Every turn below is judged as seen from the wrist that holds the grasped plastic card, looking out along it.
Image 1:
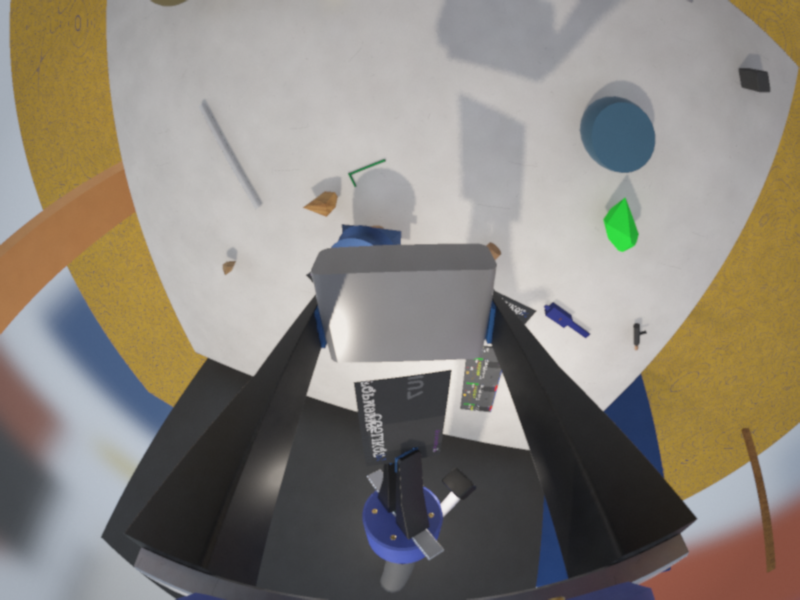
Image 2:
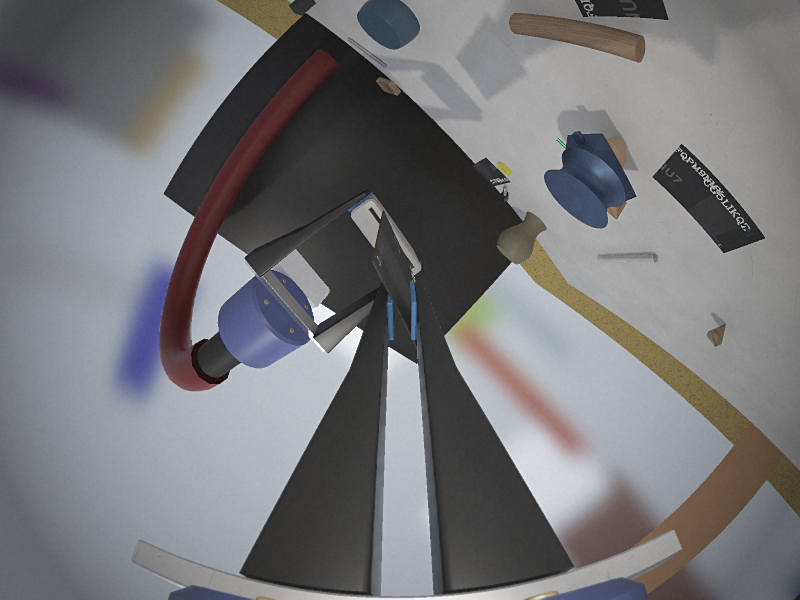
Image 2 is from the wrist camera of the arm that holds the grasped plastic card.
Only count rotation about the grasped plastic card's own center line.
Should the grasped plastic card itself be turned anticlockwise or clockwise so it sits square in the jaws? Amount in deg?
22° clockwise
